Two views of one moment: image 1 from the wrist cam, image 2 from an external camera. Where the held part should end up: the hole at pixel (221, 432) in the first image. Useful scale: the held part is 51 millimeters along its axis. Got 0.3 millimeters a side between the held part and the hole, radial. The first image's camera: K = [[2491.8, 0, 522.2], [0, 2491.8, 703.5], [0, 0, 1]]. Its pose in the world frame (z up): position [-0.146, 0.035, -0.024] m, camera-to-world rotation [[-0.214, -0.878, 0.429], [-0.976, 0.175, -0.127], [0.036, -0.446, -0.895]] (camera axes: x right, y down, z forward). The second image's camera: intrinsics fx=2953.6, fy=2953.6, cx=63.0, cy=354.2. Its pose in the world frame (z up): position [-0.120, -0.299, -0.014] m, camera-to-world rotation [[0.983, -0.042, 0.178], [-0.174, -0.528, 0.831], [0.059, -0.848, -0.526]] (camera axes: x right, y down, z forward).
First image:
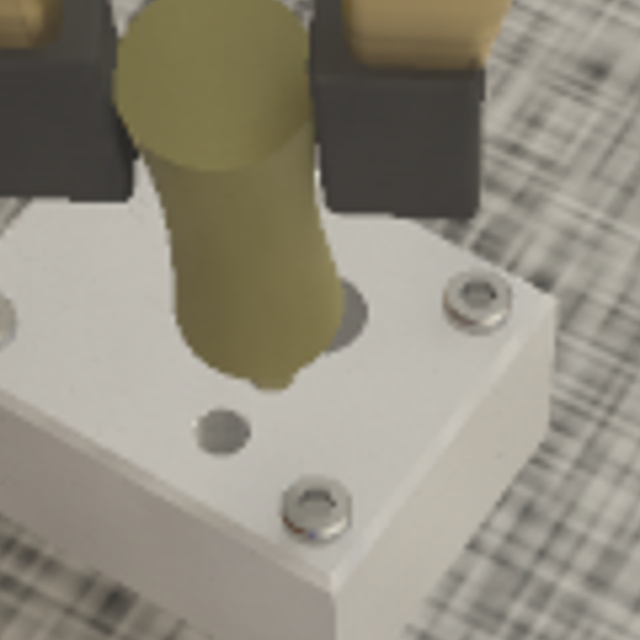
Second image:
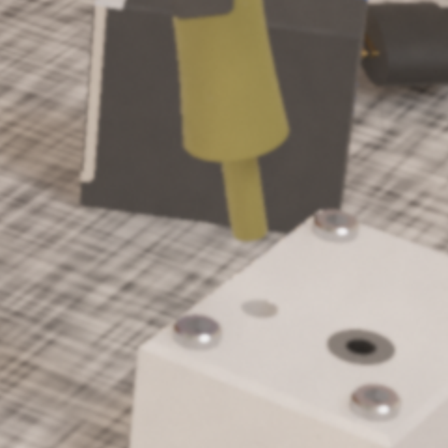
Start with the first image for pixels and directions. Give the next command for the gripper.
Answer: Tilt the held part's upper end 2 degrees right and 12 degrees farther from the camera, pivoting on its lower end. Shift the held part 5 mm left and 3 mm farther from the camera. Then slide it straight in.
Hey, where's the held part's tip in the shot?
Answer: [271, 369]
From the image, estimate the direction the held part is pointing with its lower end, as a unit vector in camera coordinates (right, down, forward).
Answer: [-0.03, 0.24, 0.97]
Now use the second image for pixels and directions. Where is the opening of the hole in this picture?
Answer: [259, 308]
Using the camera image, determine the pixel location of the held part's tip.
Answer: [250, 234]
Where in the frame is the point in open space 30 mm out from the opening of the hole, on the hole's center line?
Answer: [281, 109]
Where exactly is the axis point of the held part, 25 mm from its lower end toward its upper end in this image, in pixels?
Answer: [225, 61]
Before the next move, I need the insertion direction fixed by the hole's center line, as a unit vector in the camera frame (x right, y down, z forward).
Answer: [-0.06, 0.85, 0.53]
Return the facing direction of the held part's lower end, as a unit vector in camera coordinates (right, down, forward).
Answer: [0.16, 0.85, 0.51]
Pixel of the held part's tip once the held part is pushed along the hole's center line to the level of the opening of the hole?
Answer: [240, 327]
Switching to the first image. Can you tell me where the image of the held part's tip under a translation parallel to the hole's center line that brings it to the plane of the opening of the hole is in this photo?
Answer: [280, 458]
